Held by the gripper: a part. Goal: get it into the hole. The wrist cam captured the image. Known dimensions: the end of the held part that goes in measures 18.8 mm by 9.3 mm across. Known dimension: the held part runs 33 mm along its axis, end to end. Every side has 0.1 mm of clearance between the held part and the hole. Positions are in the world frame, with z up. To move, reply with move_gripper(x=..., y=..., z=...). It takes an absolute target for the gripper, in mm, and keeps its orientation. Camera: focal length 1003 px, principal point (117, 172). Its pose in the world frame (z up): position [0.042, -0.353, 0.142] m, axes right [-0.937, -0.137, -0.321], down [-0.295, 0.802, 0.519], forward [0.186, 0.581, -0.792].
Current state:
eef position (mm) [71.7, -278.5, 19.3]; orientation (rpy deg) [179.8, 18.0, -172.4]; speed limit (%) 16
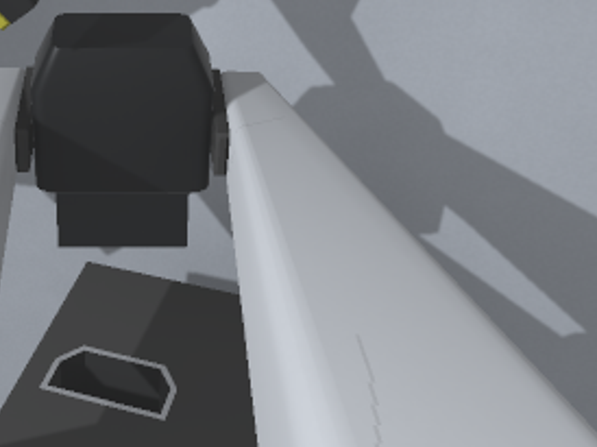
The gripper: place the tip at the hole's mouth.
move_gripper(x=68.0, y=-251.4, z=23.3)

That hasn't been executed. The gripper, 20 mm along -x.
move_gripper(x=51.7, y=-278.5, z=19.3)
